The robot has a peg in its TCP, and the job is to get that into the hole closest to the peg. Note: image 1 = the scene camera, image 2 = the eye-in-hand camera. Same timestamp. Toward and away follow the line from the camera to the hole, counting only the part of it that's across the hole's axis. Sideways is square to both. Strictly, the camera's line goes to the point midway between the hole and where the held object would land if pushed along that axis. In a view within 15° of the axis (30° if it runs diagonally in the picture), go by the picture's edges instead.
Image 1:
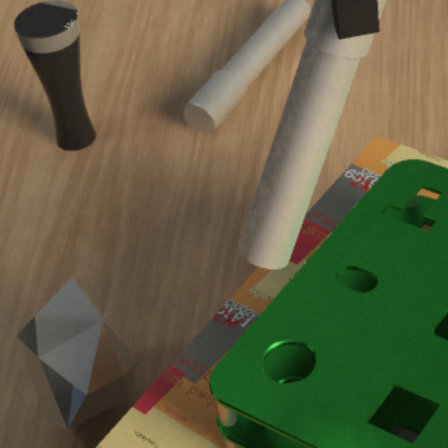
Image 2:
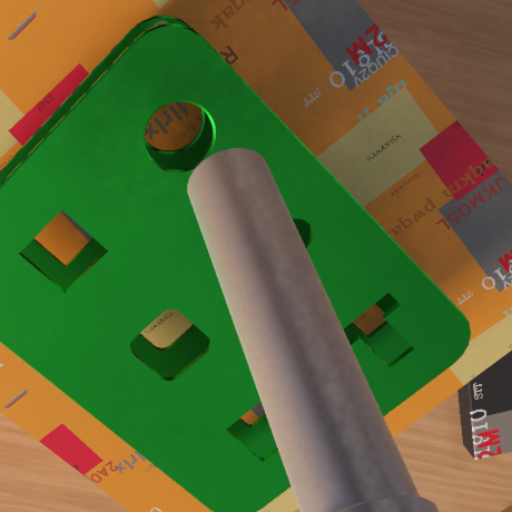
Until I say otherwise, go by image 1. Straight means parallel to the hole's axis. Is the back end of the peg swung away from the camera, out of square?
Yes
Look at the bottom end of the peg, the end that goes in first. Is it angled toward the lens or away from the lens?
toward
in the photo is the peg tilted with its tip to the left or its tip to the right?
left
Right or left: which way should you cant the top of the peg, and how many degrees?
Left, 24.2 degrees
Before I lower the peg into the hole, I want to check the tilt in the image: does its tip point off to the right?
No
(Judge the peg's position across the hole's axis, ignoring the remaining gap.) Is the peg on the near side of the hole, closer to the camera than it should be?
No
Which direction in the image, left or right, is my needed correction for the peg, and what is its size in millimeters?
Right, 2.2 mm
